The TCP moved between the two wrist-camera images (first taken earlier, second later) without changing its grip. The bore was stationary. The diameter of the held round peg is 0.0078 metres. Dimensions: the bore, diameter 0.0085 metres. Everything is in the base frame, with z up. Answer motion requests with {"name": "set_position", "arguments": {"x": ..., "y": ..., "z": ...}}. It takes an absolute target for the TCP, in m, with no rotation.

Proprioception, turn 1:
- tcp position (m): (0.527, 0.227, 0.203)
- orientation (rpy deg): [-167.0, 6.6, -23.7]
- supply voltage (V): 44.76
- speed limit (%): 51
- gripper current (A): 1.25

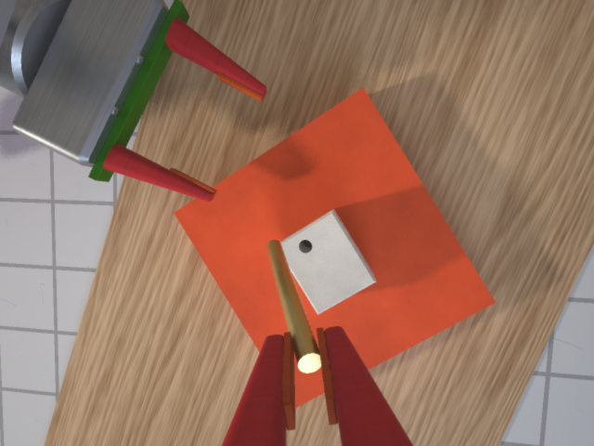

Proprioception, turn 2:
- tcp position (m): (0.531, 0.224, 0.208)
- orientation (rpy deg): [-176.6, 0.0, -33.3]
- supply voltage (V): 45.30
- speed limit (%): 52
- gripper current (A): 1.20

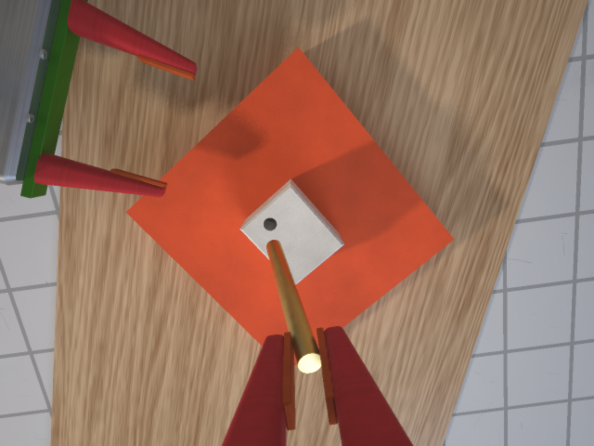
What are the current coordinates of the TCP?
(0.531, 0.224, 0.208)

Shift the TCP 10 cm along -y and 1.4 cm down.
{"name": "set_position", "arguments": {"x": 0.531, "y": 0.124, "z": 0.194}}

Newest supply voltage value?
45.30 V
